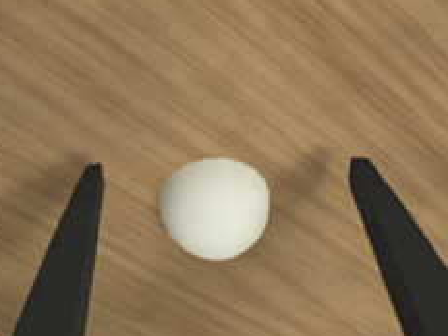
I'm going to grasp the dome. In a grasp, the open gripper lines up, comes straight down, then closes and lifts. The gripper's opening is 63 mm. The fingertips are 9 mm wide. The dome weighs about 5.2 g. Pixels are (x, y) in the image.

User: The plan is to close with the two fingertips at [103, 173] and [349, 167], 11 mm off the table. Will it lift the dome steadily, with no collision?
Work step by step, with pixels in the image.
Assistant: Way in: clear.
Between the pads: nothing. They close 6 mm to the side of it.
Answer: No
